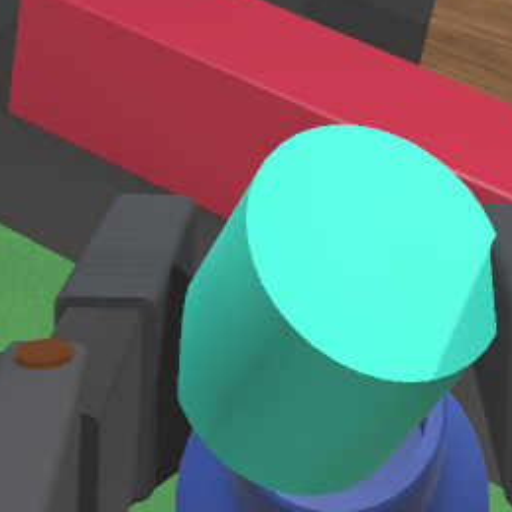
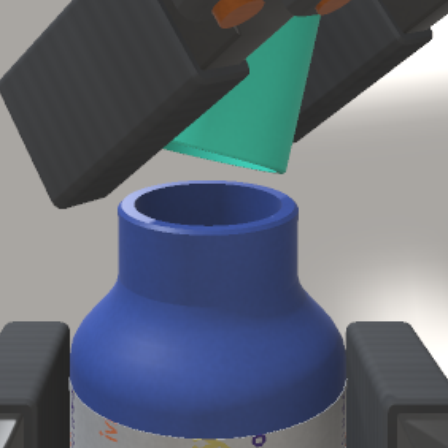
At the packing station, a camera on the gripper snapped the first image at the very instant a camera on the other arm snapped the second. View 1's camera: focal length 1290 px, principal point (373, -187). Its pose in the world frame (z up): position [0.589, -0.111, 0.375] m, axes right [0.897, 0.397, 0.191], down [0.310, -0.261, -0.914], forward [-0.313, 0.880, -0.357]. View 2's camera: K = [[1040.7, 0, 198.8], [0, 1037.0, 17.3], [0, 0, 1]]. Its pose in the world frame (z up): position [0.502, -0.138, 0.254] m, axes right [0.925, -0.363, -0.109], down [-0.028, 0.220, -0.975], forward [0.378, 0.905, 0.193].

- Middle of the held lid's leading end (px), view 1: (291, 363)
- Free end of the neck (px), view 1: (337, 402)
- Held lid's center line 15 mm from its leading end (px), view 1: (342, 294)
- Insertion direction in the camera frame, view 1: [-0.04, 0.79, 0.62]
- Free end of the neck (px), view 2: (208, 203)
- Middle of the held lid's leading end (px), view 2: (183, 150)
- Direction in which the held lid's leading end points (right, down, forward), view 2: [-0.23, 0.96, -0.17]
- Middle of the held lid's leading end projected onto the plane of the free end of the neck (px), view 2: (183, 211)
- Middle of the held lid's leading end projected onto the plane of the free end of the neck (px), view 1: (291, 402)
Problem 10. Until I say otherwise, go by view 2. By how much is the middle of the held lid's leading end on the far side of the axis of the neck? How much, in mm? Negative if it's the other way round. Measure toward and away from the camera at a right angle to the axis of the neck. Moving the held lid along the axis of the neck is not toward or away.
-4
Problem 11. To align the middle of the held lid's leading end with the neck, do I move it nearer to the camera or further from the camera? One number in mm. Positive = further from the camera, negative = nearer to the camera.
+4
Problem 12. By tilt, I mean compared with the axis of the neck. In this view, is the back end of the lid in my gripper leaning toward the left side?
No
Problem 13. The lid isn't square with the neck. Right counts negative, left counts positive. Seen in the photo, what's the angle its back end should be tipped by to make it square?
13.4°
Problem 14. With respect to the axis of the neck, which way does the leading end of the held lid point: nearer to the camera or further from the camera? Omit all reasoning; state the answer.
Nearer
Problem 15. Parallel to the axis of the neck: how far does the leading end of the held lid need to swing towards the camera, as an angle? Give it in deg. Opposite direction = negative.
-16.3
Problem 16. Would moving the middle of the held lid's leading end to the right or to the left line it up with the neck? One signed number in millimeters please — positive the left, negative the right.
-3
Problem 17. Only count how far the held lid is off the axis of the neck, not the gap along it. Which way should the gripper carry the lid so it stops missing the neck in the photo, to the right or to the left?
It should carry it to the right.
